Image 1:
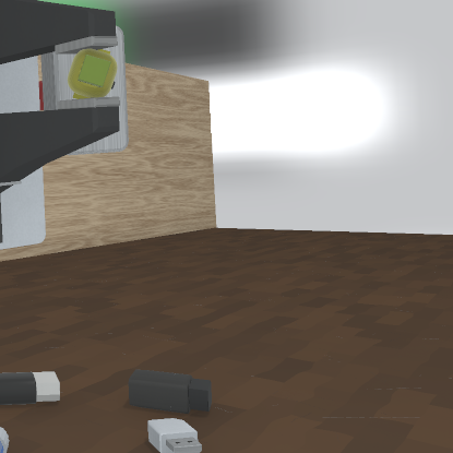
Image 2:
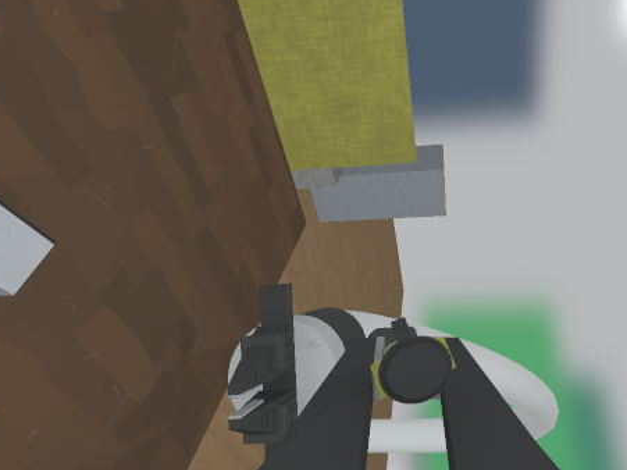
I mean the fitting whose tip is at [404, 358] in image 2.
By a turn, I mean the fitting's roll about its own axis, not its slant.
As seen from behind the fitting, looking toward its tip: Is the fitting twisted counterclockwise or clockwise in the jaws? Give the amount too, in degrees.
Counterclockwise, 21 degrees
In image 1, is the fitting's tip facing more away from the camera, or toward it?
Toward
